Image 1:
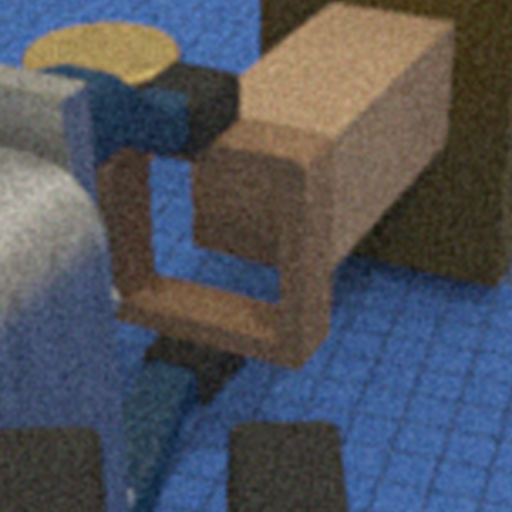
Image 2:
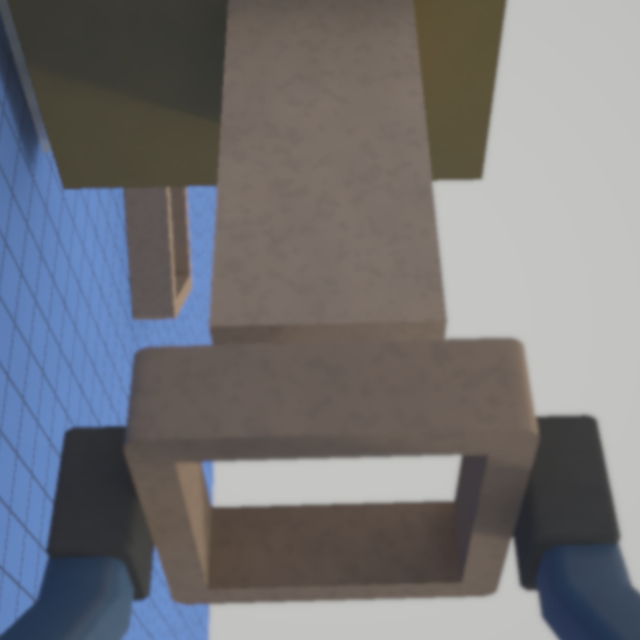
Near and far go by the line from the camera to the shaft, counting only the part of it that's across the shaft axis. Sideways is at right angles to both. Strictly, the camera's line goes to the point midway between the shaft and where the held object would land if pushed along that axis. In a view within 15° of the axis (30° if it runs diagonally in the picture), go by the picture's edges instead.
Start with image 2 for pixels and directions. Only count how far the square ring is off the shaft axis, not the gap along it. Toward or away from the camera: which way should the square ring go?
Away from the camera
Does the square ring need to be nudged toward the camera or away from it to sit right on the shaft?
Away from it
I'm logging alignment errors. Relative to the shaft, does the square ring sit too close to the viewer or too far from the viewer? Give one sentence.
It sits too close to the viewer.
